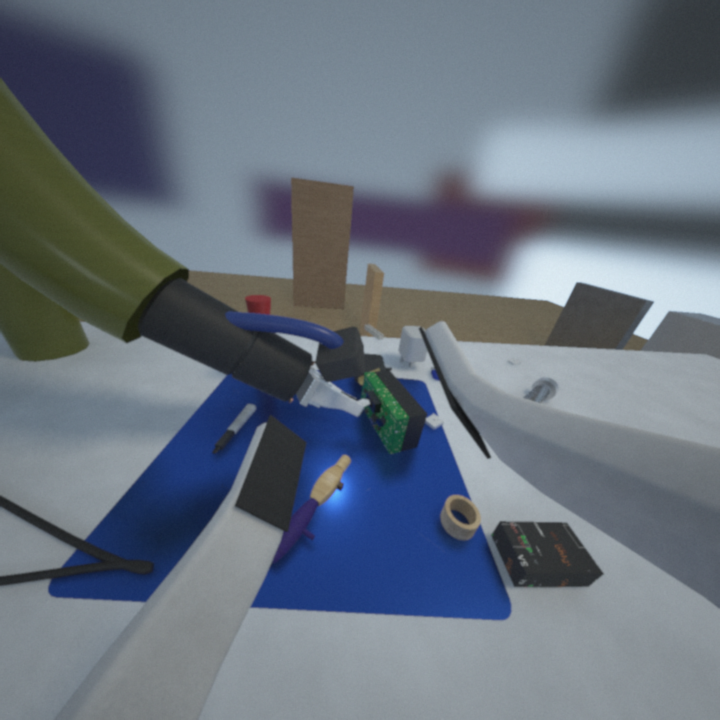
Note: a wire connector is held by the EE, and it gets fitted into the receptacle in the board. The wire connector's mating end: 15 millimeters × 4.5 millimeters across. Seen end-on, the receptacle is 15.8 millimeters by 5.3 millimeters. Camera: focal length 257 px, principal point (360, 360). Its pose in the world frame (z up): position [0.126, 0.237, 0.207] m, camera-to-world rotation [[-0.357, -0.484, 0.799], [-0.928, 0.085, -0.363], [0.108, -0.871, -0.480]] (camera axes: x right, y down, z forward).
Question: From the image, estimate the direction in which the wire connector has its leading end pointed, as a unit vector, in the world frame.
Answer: [0.17, -0.97, 0.20]
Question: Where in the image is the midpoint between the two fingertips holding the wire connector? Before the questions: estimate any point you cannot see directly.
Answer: (357, 407)
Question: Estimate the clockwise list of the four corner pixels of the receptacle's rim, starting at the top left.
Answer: (367, 396), (372, 404), (372, 408), (366, 399)
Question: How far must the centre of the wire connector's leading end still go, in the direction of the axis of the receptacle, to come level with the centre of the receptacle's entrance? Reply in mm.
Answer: 3.2 mm
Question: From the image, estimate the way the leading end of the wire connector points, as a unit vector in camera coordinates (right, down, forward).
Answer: [0.86, -0.34, 0.39]
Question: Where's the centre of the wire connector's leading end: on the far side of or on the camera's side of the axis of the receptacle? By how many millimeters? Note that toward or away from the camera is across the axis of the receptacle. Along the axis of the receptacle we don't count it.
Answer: Can't tell exactly from this view: somewhere between 5.0 mm to the camera's side and 7.0 mm to the far side. I'd look again from closer, or from another side.
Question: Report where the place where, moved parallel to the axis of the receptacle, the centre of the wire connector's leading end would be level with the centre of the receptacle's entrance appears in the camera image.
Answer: (369, 400)
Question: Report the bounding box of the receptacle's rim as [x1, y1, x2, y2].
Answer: [366, 396, 372, 408]
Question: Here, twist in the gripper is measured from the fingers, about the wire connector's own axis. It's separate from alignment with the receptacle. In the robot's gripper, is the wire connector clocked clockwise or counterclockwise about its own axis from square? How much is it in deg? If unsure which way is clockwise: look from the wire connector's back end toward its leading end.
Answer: Unclear from this view: probably between 14° clockwise and 19° counterclockwise. I'd look again from closer, or from another side.
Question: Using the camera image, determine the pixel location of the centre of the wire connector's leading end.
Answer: (366, 401)
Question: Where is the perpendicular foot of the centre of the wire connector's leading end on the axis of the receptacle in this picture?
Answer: (367, 402)
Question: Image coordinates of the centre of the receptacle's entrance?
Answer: (369, 402)
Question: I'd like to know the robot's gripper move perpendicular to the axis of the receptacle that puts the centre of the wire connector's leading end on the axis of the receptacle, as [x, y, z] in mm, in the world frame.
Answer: [-1.7, 0.0, -0.8]
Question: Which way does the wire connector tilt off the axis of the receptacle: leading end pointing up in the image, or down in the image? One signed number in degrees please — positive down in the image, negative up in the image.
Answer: -15
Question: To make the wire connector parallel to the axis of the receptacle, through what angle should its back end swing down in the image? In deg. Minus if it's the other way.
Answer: -15
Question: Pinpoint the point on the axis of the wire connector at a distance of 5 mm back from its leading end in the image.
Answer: (362, 403)
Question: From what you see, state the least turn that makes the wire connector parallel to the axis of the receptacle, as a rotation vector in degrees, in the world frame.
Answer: [11, 0, -10]
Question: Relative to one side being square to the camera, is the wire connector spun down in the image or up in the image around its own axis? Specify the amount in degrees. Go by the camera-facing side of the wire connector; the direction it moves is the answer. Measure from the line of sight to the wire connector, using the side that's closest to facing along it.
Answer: Can't tell exactly from this view: somewhere between 4° down and 37° down. A closer look or another angle would help.
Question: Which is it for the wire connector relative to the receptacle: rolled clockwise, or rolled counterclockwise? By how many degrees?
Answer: Hard to tell from this view: somewhere between 23° counterclockwise and 57° counterclockwise. I'd look again from closer, or from another side.
